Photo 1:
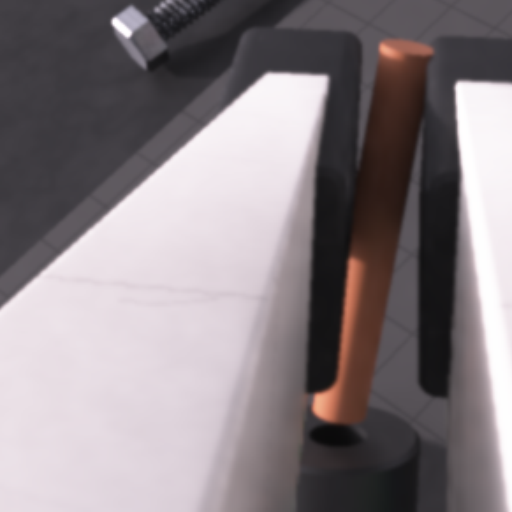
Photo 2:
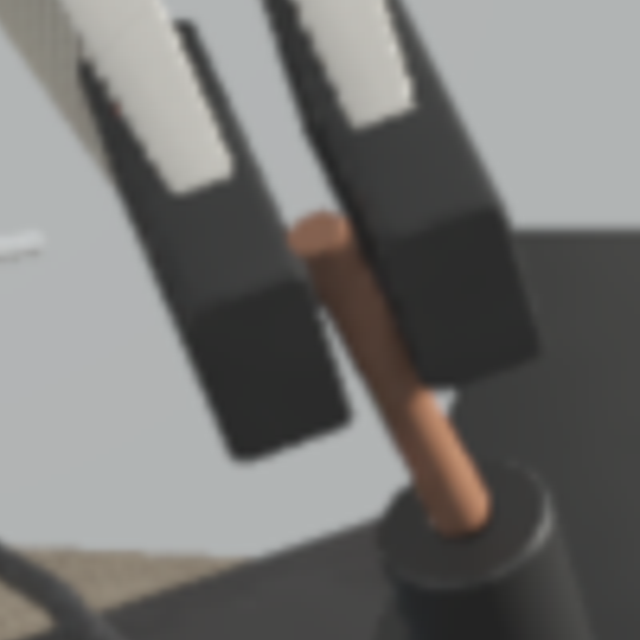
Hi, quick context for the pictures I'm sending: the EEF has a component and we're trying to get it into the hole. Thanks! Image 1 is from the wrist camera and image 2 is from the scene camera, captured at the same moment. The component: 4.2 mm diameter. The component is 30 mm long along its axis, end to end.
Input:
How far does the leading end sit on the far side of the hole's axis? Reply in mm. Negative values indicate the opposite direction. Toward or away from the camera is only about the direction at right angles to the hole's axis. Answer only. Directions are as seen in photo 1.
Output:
+0.9
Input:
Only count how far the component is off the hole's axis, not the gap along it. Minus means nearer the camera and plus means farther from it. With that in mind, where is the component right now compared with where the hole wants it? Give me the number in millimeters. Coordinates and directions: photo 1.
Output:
+0.9 mm
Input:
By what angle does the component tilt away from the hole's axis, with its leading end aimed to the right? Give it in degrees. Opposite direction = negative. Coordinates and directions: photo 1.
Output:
-7.4
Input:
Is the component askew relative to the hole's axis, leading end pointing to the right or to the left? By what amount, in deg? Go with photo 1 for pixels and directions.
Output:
left, 7.4°
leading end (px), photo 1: (339, 412)
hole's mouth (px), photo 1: (337, 434)
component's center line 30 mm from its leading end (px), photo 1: (407, 52)
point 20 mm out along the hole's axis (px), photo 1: (349, 193)
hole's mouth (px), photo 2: (462, 519)
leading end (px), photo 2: (460, 512)
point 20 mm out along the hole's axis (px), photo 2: (401, 324)
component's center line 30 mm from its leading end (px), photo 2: (317, 235)
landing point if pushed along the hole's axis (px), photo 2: (465, 527)
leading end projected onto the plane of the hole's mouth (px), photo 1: (338, 430)
